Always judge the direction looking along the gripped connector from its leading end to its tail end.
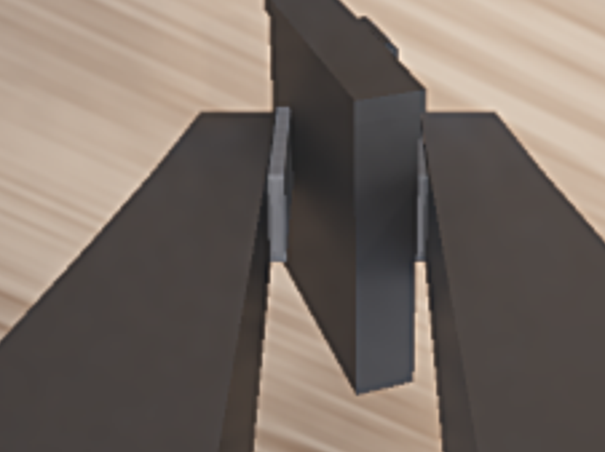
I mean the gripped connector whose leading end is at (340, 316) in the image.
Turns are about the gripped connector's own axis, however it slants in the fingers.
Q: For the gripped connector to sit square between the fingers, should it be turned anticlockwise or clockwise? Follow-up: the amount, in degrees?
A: 20° anticlockwise
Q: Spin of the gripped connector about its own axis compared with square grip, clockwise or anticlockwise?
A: Clockwise
